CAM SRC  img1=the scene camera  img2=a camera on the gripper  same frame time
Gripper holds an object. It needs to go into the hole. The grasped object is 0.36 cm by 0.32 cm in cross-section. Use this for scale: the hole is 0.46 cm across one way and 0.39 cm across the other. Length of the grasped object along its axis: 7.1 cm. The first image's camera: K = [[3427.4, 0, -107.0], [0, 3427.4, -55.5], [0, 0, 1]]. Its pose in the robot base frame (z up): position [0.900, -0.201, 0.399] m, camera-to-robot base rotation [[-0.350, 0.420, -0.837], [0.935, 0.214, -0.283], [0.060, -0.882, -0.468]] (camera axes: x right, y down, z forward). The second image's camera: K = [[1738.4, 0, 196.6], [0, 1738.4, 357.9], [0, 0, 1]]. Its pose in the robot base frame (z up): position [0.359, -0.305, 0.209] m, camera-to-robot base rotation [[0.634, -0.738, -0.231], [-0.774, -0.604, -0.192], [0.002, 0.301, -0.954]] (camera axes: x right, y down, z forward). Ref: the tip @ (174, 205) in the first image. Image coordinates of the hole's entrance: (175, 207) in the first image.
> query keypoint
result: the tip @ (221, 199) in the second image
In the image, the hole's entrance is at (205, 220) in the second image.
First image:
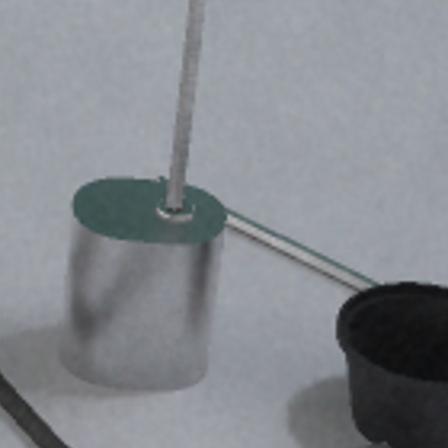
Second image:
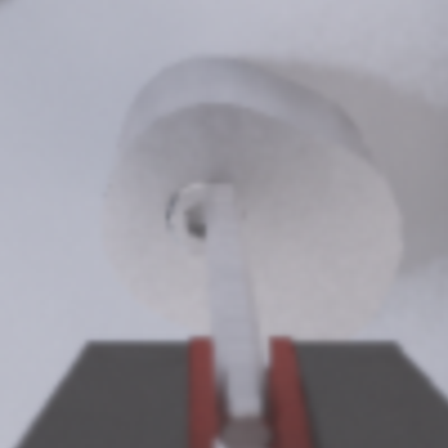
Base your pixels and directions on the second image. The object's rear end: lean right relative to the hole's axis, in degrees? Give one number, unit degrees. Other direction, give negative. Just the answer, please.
0

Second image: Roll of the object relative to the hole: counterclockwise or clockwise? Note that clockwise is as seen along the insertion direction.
Counterclockwise

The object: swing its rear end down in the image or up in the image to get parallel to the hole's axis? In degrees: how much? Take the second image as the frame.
1° down

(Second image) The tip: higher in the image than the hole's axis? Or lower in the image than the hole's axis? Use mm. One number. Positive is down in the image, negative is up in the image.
-3

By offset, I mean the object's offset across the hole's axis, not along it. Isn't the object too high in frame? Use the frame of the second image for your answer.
Yes
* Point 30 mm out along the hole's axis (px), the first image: (190, 77)
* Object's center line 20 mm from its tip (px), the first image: (184, 119)
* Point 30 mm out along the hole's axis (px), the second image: (207, 299)
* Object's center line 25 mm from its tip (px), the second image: (227, 258)
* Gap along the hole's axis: 2 mm
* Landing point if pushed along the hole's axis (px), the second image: (221, 194)
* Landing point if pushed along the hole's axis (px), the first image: (173, 215)
